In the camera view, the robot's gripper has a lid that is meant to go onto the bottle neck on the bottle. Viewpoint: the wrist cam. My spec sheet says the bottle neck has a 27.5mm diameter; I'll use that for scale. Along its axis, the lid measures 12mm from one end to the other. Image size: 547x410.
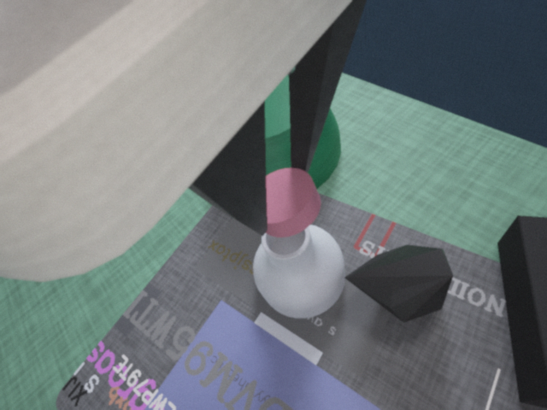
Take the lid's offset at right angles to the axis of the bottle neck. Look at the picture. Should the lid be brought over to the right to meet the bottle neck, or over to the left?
left
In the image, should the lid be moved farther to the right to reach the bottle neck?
No
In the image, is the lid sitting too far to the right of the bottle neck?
Yes
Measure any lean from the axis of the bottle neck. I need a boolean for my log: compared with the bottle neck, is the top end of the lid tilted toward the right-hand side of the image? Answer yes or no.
no
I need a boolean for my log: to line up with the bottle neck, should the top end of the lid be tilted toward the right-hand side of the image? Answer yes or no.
yes
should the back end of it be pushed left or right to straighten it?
right
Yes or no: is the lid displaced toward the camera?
No
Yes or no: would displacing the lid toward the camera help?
Yes
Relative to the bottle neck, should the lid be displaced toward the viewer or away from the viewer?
Toward the viewer
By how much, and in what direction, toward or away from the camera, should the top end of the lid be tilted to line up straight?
8° toward the camera
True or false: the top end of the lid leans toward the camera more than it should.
False
